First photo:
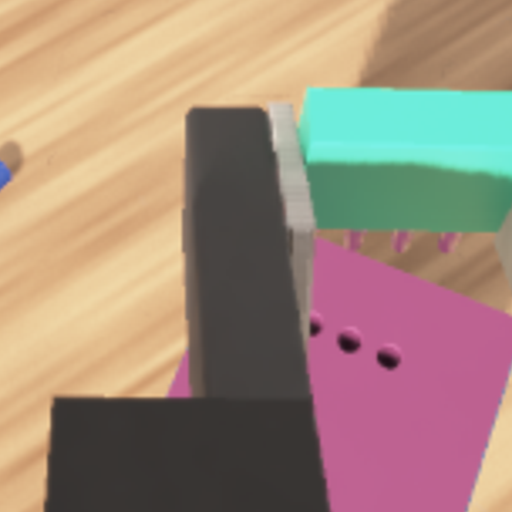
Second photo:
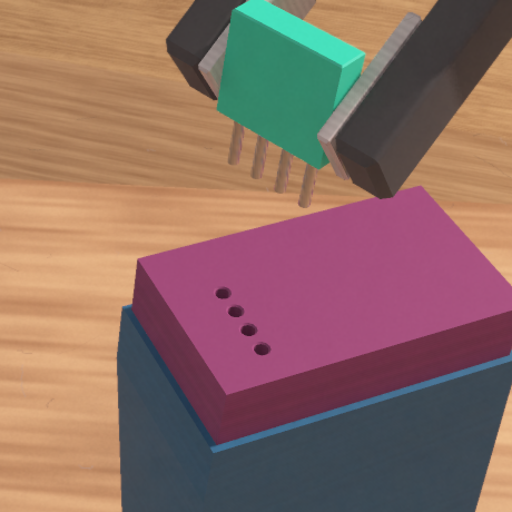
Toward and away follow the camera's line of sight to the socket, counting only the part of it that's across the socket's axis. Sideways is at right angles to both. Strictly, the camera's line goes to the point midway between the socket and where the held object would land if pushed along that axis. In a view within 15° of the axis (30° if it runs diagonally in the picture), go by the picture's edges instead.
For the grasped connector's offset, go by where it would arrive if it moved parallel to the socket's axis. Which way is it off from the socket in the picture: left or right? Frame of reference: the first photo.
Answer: Right
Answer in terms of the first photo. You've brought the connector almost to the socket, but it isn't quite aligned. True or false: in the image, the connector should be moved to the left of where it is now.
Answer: True
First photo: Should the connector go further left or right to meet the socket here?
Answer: left
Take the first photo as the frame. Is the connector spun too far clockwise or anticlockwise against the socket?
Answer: anticlockwise
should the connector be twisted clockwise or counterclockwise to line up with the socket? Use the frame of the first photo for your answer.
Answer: clockwise
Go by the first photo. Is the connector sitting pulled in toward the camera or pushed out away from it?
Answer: Pulled in toward the camera, 1.3 mm.
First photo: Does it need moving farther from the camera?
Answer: Yes.
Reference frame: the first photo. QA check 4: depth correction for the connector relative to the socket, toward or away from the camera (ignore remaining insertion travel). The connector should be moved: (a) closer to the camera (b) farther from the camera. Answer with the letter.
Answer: b
